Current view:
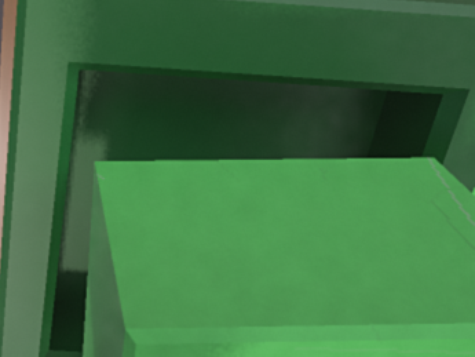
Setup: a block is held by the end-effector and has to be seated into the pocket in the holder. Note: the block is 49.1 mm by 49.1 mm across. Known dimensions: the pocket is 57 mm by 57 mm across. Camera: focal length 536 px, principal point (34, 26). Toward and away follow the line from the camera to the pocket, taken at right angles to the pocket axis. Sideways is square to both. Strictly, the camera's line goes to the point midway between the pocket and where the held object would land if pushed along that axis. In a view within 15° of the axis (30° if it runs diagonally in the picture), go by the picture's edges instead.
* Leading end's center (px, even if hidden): (235, 275)
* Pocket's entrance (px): (232, 242)
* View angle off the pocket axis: 44 degrees
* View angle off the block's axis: 53 degrees
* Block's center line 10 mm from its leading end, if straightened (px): (259, 327)
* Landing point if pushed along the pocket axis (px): (228, 261)
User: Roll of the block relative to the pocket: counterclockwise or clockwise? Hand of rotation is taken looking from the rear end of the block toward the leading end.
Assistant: Counterclockwise
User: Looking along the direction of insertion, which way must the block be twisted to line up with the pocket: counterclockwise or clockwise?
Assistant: clockwise
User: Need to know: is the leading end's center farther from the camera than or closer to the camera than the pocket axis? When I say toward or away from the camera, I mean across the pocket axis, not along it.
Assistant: Farther
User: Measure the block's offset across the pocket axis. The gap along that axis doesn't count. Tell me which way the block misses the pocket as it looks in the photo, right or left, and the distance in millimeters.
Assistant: Left, 2 millimeters
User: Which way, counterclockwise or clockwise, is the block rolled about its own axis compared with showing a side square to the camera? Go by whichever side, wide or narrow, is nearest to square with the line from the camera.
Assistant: Clockwise
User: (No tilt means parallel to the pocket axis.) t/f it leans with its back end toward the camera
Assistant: false
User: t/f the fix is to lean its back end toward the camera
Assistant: true
